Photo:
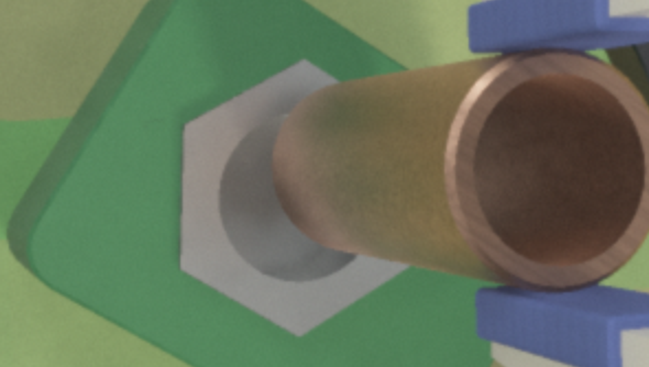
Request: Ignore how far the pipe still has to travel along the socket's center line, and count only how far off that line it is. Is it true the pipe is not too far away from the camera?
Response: No
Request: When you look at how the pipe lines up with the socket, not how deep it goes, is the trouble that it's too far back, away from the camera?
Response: Yes
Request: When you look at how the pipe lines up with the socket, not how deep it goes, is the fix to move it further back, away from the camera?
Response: No
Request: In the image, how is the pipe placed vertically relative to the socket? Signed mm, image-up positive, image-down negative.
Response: +5.8 mm
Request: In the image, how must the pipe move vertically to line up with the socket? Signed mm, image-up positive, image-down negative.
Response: -5.8 mm
